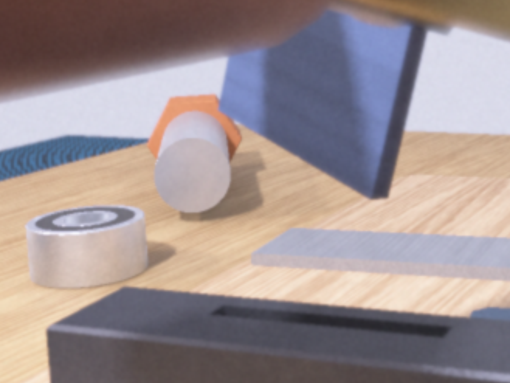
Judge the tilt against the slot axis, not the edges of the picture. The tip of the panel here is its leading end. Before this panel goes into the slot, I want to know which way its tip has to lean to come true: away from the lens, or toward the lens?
Toward the lens
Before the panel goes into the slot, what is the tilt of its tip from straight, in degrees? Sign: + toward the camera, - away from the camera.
-7°
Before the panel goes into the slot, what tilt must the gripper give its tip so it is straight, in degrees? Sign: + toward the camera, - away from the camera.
+7°
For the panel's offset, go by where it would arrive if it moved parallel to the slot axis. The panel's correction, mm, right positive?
3.7 mm
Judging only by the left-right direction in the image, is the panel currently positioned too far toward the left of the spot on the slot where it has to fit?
Yes
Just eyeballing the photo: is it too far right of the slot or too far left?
It's too far left.
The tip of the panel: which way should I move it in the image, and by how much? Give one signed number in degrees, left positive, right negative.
-15°
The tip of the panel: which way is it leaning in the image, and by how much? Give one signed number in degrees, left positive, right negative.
15°
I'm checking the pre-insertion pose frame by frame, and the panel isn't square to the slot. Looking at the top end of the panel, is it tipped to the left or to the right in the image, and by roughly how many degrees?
To the right, about 15°
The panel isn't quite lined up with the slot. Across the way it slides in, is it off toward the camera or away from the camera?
toward
